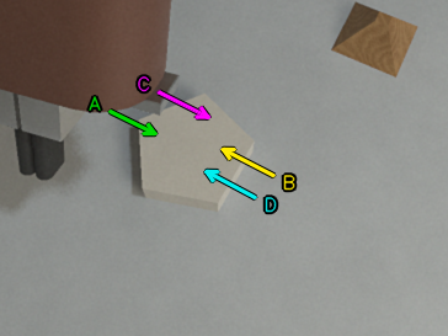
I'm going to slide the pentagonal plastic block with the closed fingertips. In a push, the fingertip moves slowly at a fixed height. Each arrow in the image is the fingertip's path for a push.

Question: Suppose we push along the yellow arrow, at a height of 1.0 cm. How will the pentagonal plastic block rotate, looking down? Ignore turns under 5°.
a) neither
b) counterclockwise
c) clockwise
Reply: b

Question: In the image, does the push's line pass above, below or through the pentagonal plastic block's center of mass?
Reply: Above it

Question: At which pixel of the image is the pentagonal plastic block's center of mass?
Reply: (192, 153)

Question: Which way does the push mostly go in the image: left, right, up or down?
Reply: left
